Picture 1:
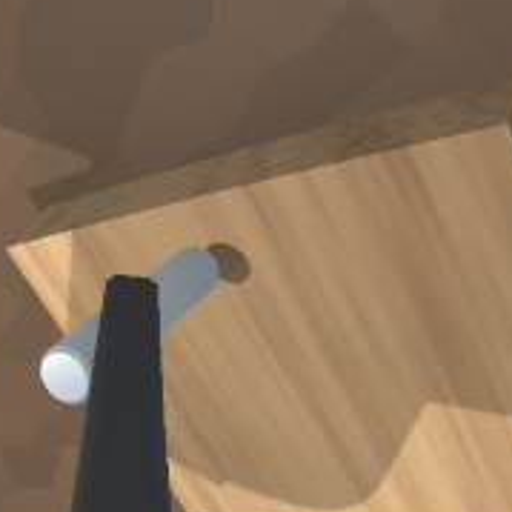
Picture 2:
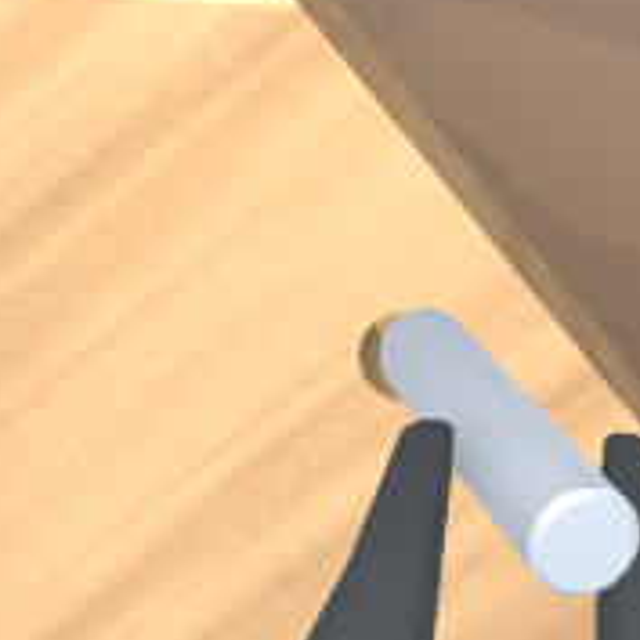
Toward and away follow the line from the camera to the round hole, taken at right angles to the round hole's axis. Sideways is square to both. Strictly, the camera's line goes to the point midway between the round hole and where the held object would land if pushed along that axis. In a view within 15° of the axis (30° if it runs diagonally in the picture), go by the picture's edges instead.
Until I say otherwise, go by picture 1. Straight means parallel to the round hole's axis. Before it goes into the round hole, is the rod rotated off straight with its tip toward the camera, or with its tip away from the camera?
It's rotated with its tip away from the camera.
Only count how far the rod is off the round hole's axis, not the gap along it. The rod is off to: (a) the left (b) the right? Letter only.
a
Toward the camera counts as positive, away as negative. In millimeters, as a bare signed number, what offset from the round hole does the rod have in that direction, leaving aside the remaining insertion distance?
0.7
